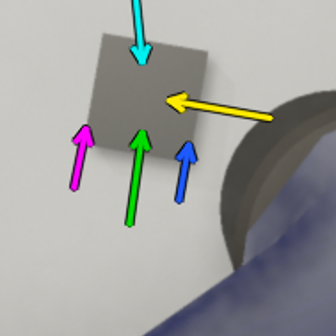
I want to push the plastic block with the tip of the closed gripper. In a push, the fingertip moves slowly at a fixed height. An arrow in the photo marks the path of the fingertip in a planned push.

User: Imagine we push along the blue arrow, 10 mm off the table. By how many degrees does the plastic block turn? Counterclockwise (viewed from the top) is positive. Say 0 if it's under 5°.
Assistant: 25
